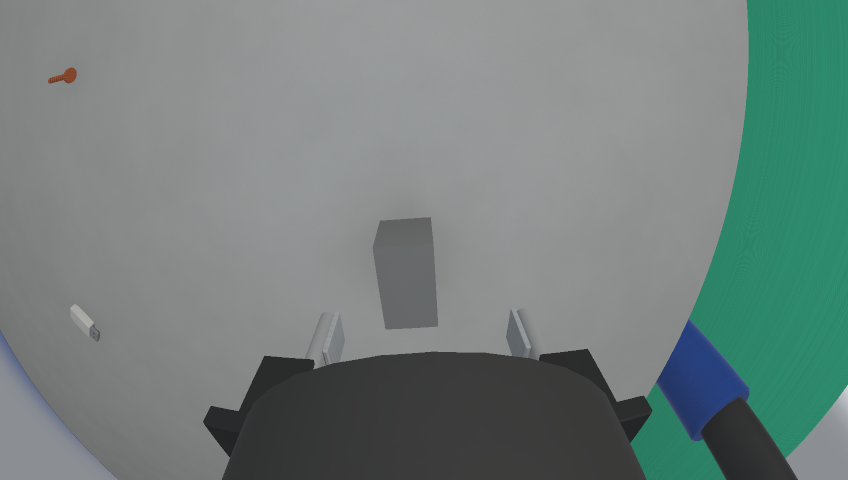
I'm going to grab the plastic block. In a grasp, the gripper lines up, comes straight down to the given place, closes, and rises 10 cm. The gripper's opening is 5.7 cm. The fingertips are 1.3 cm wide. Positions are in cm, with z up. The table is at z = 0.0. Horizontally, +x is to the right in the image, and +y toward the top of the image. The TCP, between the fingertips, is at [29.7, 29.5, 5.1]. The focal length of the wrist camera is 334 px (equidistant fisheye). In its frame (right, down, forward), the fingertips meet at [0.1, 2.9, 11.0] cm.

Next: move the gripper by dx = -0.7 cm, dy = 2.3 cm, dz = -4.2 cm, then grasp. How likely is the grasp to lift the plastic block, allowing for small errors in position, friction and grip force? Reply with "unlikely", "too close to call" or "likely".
too close to call

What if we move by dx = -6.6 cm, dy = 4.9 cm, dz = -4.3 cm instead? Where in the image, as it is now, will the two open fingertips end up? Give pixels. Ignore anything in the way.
[213, 167] and [329, 156]

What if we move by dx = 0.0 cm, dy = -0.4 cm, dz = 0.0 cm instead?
[344, 335] and [506, 332]

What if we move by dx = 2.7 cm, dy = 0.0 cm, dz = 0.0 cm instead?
[421, 326] and [577, 317]

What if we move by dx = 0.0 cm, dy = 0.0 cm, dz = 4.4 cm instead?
[314, 436] and [543, 430]

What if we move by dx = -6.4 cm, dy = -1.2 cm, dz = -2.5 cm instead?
[227, 305] and [340, 309]

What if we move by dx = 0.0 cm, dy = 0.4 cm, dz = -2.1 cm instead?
[351, 284] and [497, 282]
